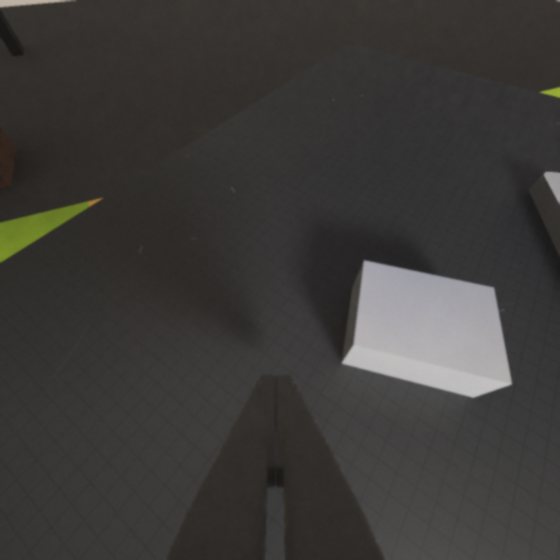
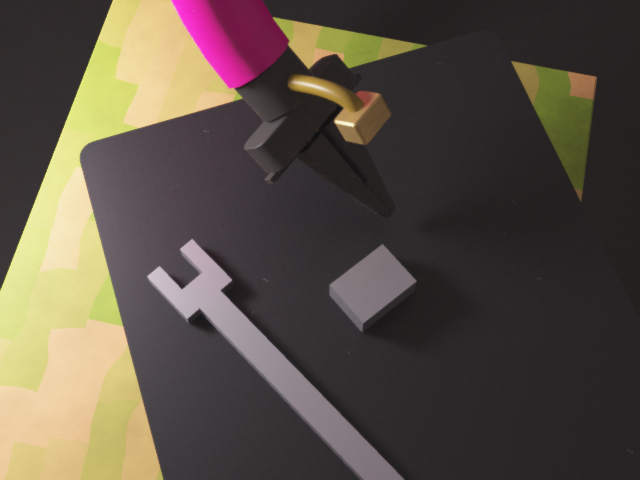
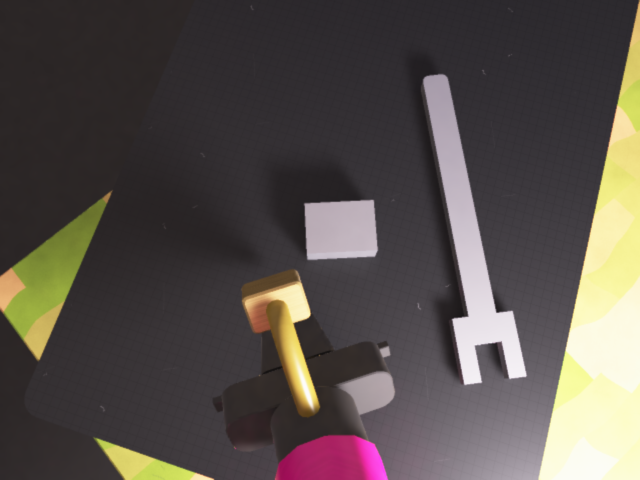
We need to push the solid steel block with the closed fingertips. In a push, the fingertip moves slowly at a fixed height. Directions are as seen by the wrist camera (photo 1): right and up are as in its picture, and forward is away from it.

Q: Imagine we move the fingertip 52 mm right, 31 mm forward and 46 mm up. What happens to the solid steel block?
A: It slides, and turns clockwise by about 35° (seen from above).
